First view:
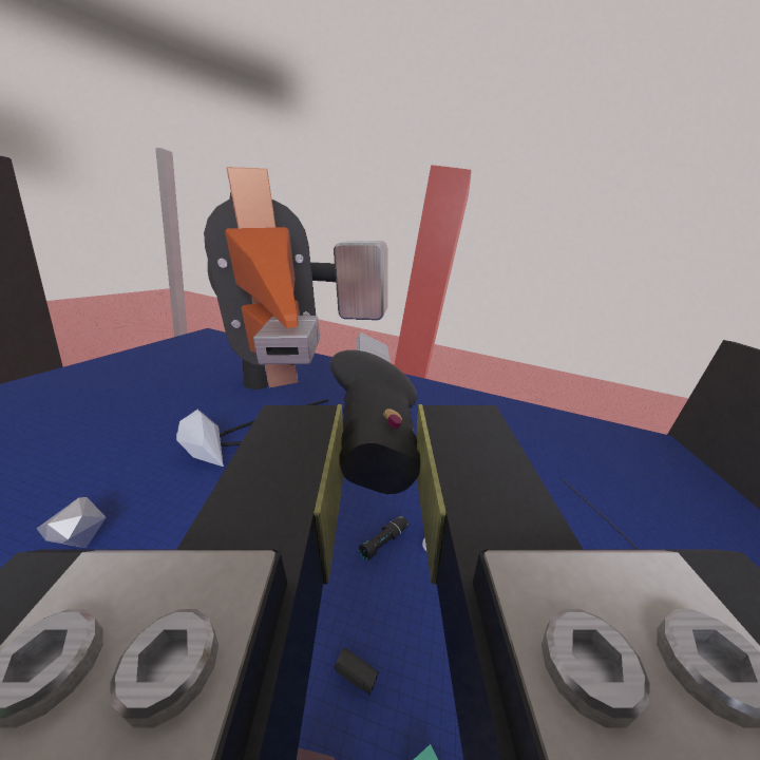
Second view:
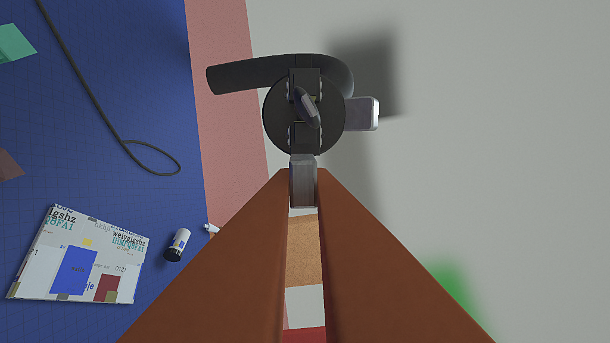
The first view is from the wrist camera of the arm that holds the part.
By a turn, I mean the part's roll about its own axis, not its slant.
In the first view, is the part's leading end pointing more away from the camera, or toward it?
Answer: Away
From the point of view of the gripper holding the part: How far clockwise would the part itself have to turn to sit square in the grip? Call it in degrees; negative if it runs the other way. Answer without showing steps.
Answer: -29
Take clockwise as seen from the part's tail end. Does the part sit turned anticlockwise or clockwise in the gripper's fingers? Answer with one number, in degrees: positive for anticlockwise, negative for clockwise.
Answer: -29
